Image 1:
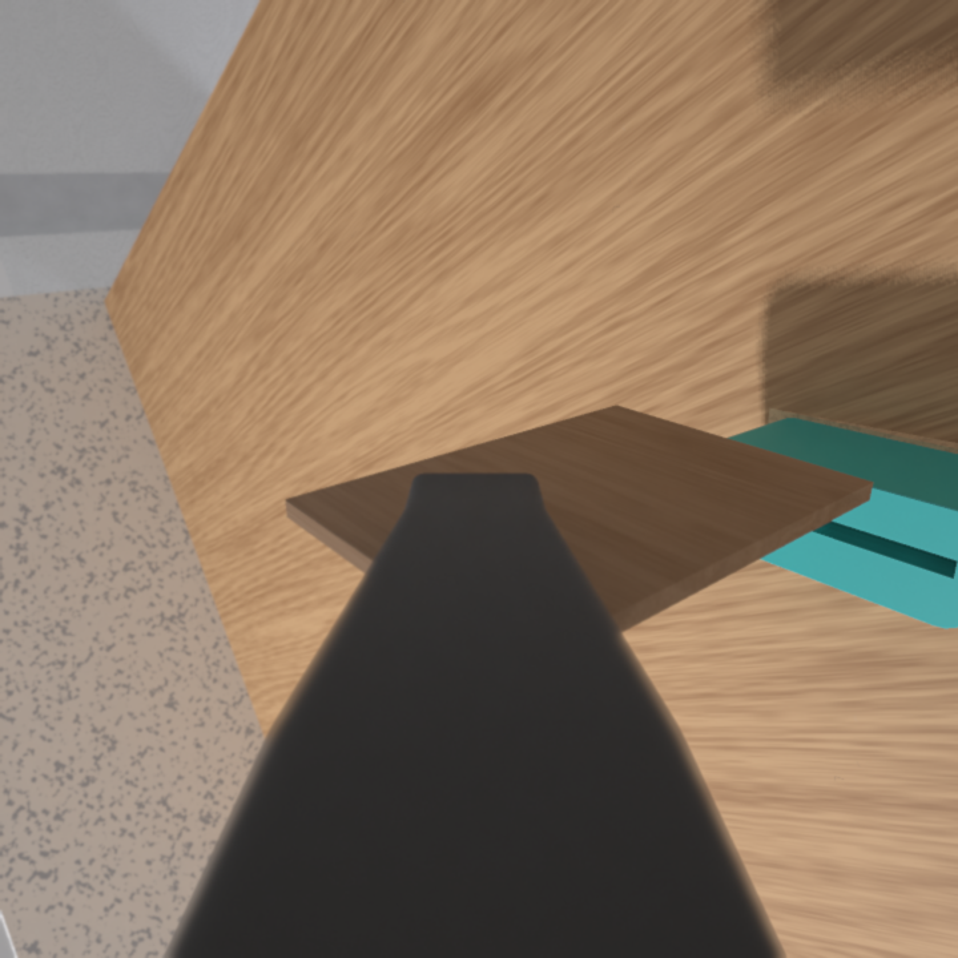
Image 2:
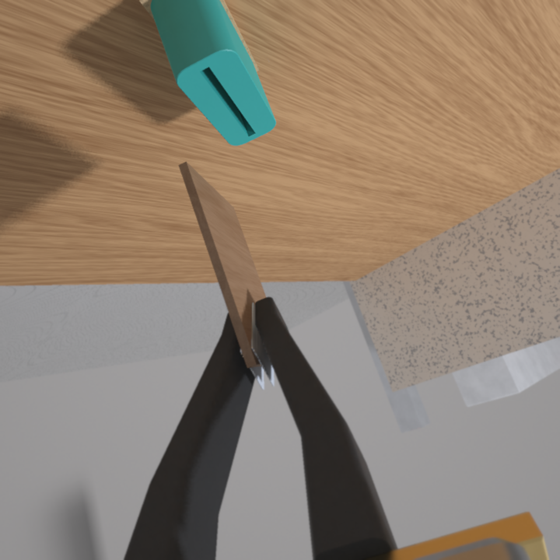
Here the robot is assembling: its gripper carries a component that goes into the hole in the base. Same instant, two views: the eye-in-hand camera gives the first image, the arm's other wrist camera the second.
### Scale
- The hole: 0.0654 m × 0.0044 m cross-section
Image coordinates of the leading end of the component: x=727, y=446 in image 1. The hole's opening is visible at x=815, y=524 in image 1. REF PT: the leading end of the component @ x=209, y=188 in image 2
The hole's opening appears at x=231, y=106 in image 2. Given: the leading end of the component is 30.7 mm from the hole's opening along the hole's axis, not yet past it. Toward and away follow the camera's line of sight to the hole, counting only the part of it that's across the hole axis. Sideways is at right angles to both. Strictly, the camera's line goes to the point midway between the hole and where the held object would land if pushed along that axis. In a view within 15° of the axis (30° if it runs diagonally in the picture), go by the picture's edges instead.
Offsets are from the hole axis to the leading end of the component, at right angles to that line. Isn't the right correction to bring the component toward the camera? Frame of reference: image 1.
No
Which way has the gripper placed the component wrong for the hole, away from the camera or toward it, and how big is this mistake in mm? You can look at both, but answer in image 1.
Toward the camera, 10 mm.
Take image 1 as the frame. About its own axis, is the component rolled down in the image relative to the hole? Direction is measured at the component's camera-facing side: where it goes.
yes
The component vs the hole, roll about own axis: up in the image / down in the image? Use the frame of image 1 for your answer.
down
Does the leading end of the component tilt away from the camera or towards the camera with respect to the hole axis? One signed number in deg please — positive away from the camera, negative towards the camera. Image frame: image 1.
+0.6
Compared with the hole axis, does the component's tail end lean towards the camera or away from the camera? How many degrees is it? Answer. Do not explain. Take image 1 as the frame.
towards, 0.6°
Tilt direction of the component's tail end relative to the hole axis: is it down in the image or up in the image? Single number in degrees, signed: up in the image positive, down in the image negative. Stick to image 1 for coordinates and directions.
-1.1
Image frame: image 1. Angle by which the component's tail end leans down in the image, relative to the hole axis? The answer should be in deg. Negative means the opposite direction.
+1.1
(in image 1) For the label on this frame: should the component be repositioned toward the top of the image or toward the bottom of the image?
Bottom
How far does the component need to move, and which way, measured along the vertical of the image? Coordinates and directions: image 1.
25 mm toward the bottom
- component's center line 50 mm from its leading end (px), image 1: x=566, y=506
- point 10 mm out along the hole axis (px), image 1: x=792, y=535
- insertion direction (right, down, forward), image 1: [0.79, -0.23, 0.57]
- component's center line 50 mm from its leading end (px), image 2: x=242, y=281
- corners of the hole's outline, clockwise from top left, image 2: x=199, y=71, x=209, y=66, x=255, y=133, x=248, y=136
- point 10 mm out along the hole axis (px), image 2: x=238, y=124
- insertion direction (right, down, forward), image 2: [-0.34, -0.92, 0.19]
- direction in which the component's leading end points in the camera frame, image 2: [-0.34, -0.92, 0.21]
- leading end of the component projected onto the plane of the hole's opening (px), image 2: x=191, y=135
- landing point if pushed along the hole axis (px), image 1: x=804, y=420
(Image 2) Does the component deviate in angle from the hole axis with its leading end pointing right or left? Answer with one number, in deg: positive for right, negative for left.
-0.3
